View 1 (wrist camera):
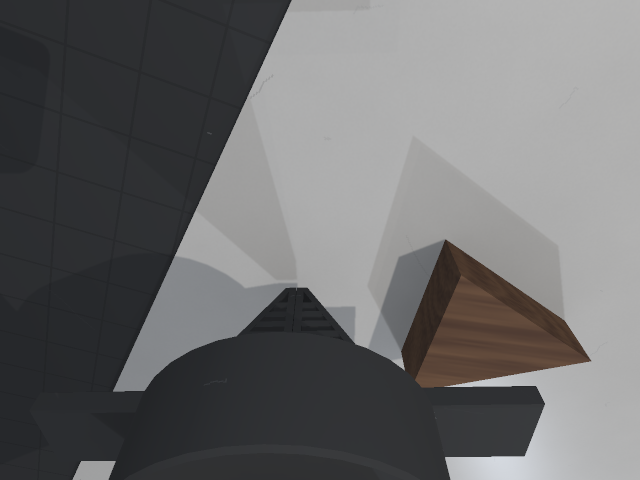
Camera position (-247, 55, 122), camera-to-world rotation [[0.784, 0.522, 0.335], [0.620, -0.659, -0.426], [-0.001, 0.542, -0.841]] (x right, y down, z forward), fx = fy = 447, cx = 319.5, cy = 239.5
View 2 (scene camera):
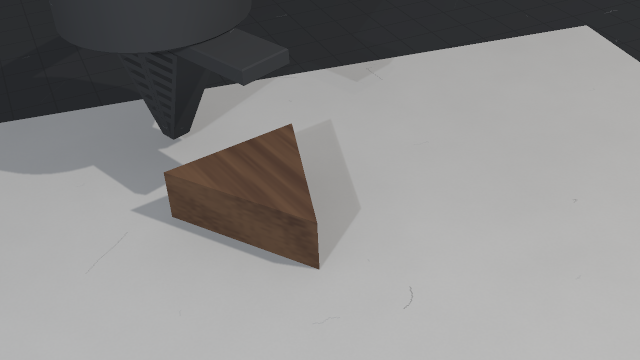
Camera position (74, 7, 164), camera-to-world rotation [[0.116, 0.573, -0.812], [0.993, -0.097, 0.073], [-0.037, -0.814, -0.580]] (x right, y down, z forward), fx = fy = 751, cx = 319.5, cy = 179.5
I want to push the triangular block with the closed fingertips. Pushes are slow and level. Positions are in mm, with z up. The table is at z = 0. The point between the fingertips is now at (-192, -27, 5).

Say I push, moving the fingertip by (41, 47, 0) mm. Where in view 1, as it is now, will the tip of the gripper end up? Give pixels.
(484, 268)

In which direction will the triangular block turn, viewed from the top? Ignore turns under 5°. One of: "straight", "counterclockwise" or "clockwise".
clockwise

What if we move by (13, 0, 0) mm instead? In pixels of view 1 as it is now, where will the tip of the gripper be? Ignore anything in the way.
(327, 314)

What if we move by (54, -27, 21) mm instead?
(367, 448)

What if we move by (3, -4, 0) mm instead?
(295, 307)
